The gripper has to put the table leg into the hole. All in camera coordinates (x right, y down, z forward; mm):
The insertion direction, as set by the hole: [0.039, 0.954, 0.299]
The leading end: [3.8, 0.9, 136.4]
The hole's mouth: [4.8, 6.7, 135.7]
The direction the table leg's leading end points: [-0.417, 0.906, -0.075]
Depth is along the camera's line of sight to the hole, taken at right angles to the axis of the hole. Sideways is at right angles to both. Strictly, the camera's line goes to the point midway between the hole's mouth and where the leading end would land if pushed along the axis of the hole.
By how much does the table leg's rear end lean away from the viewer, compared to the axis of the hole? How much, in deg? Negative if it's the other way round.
23
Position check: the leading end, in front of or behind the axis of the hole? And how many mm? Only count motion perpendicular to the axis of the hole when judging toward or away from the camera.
2 mm behind
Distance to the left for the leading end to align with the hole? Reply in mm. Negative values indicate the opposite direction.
-1
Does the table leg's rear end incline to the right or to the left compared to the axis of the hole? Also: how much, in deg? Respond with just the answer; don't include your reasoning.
26° right
